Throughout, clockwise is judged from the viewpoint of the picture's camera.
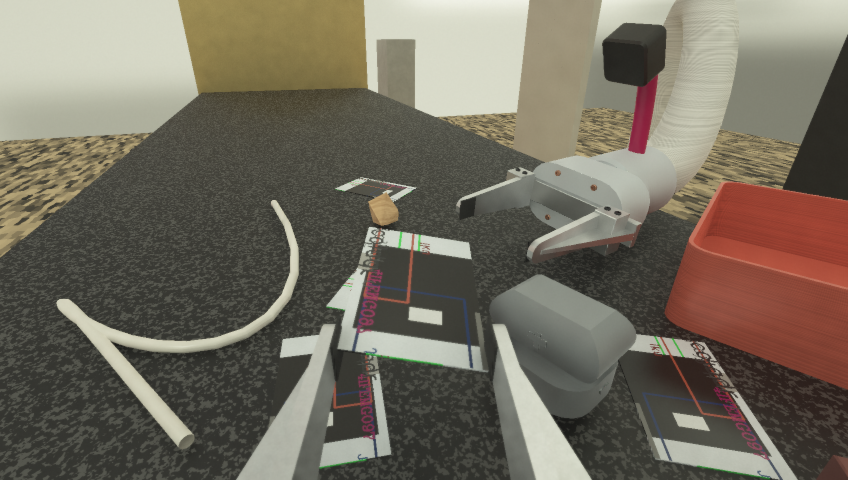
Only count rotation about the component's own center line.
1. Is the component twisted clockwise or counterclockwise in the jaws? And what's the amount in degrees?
9 degrees clockwise
